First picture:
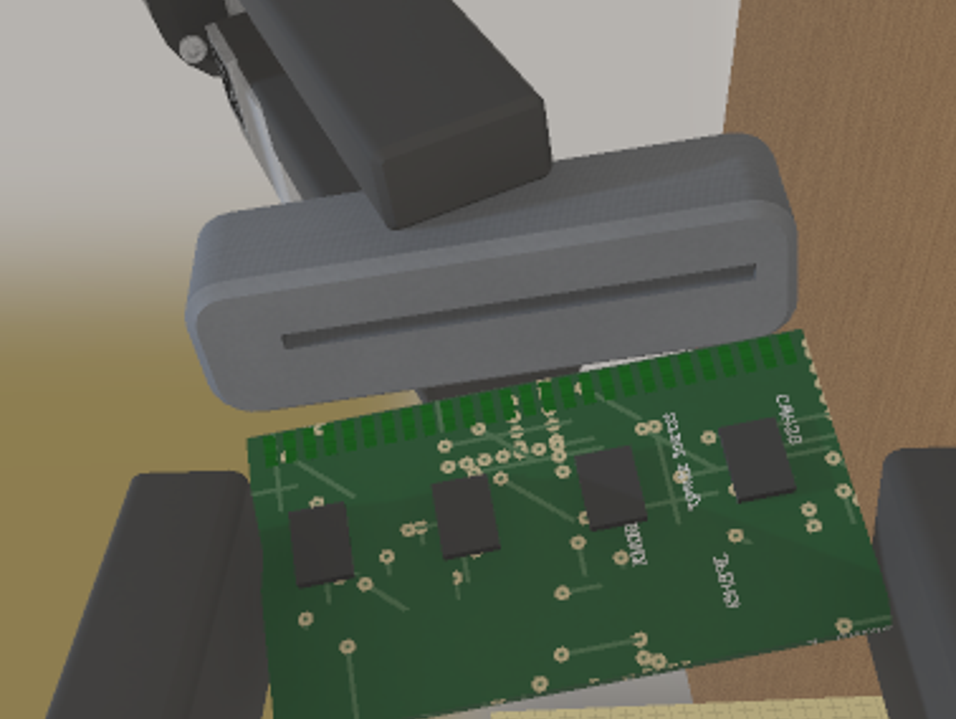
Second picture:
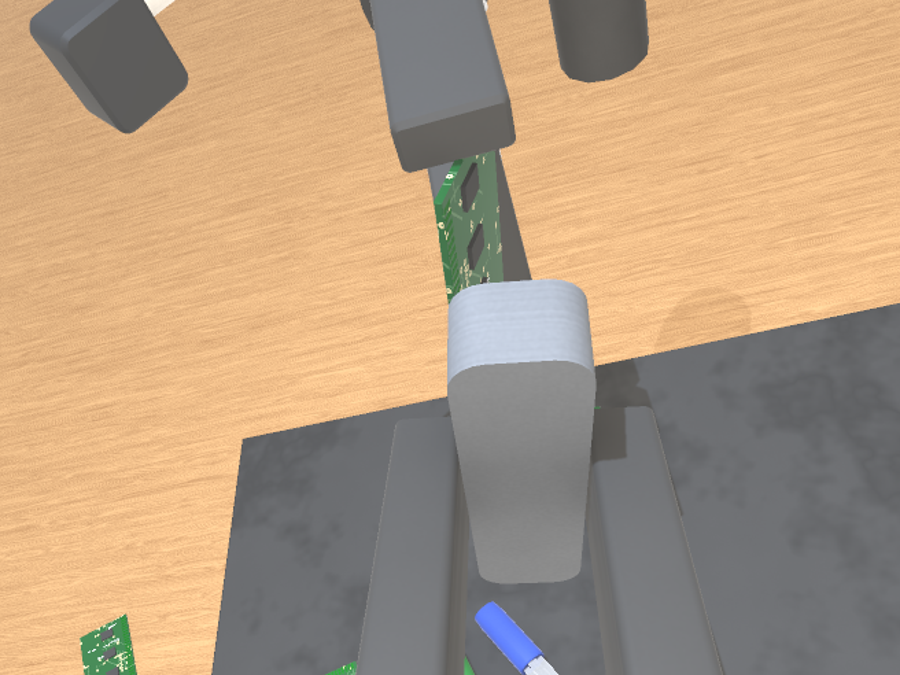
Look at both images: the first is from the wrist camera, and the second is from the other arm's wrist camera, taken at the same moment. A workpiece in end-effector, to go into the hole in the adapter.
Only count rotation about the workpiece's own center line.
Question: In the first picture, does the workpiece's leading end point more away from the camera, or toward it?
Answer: Away

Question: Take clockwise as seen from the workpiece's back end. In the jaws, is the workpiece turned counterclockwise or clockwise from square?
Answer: Counterclockwise

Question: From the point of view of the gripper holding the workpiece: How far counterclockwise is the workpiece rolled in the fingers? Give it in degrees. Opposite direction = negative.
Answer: 3

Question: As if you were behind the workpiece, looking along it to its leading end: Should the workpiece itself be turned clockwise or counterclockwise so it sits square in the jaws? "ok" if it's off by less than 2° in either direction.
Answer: Clockwise
